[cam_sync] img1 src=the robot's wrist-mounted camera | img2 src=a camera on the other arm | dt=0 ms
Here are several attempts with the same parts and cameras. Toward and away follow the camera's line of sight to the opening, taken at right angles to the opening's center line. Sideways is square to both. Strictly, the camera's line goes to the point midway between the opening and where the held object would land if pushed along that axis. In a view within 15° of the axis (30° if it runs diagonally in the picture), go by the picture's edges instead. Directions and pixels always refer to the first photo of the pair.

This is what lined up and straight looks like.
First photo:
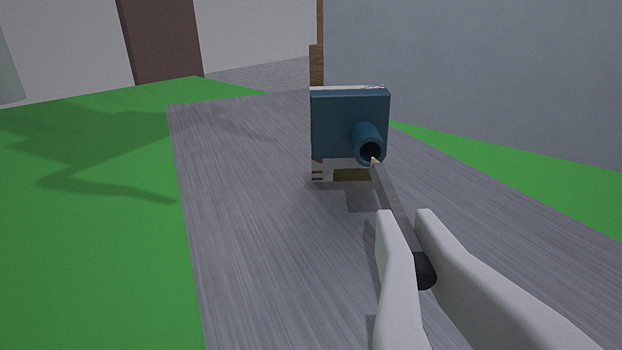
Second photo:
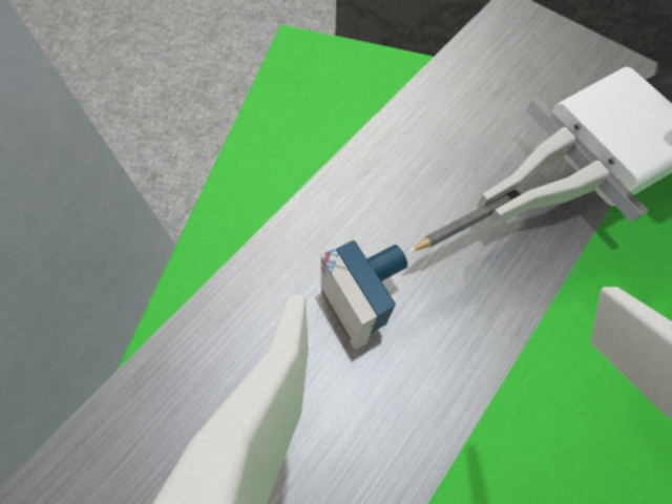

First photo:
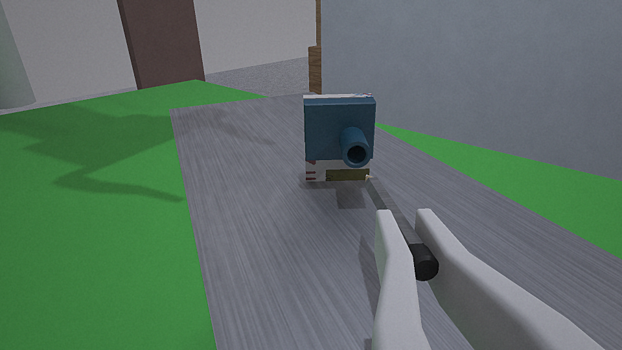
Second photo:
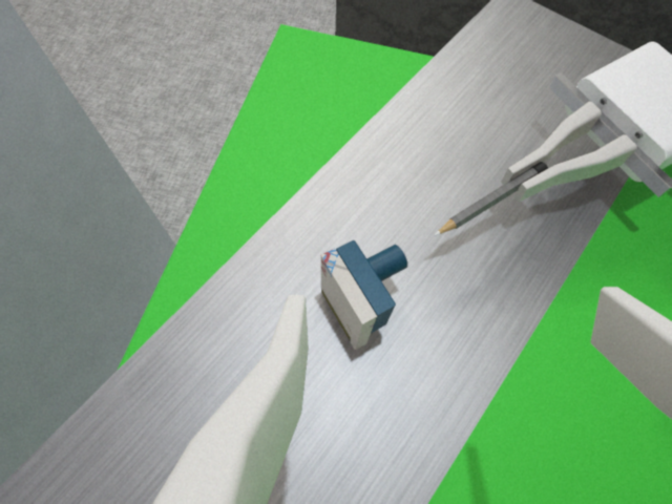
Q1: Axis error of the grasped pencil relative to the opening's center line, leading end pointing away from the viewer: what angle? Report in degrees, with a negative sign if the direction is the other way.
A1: 7.8
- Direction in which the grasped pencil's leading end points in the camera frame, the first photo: [-0.04, -0.30, 0.95]

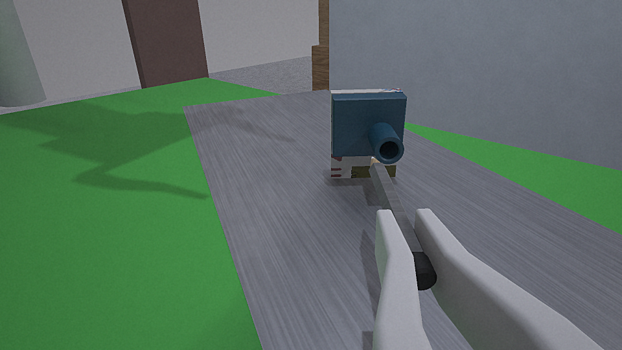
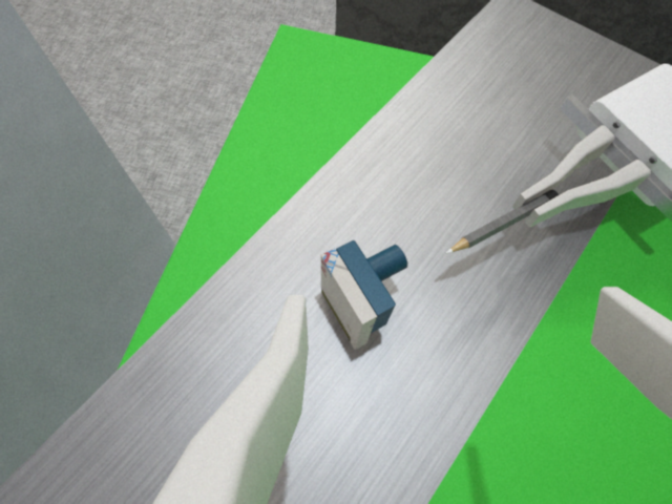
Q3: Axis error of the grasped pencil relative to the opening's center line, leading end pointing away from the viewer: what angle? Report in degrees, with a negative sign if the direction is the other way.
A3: 0.0
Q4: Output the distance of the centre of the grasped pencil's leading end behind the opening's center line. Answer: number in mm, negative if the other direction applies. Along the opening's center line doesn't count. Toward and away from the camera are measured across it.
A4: -13
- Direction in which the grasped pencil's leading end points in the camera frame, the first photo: [-0.01, -0.44, 0.90]

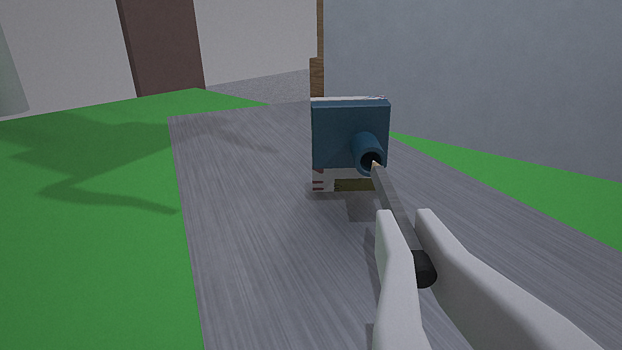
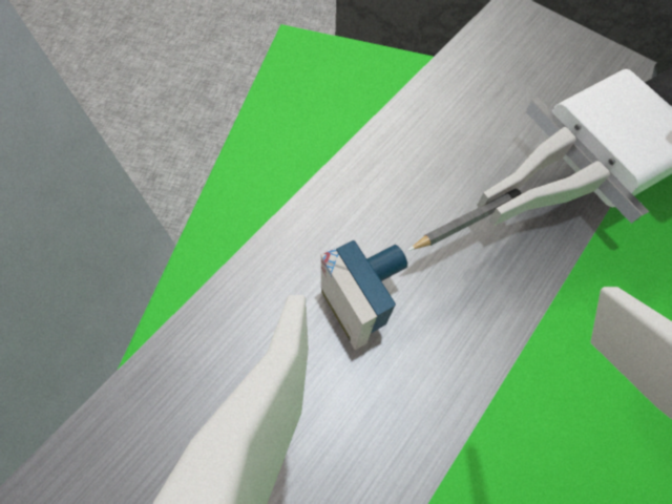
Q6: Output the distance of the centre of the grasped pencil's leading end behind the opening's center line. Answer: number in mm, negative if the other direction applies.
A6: -3
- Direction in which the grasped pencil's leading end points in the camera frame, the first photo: [0.00, -0.41, 0.91]

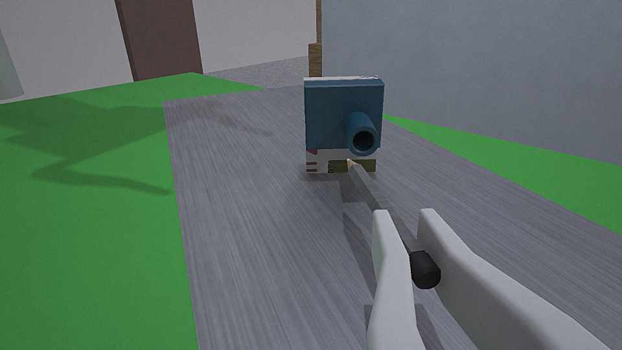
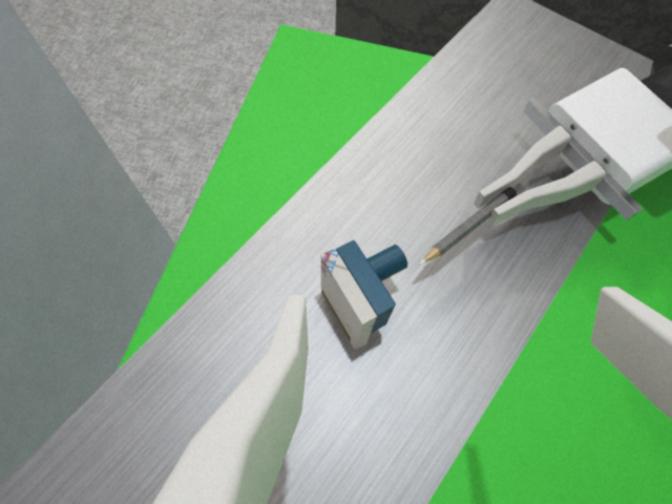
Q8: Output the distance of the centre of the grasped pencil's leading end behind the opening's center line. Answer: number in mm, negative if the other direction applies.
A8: 2
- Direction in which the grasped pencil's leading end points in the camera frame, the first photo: [-0.17, -0.43, 0.89]
